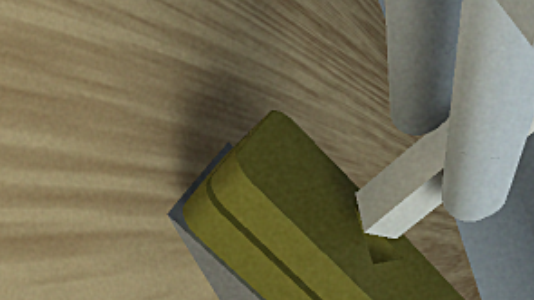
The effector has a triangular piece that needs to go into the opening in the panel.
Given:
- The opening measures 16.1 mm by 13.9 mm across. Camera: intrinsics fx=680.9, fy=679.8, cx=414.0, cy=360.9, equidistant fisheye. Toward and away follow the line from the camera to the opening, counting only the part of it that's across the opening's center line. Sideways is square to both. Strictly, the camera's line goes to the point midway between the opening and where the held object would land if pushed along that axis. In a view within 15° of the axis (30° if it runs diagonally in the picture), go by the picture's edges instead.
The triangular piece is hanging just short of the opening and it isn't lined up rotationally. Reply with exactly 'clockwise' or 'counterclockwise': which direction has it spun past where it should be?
clockwise
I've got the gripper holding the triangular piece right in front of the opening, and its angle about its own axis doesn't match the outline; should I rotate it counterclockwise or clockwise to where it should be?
Rotate it 10.1° counterclockwise.
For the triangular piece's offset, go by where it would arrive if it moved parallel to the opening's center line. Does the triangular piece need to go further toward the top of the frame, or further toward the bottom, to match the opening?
Further toward the bottom
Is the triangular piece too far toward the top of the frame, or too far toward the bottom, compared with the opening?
Too far toward the top
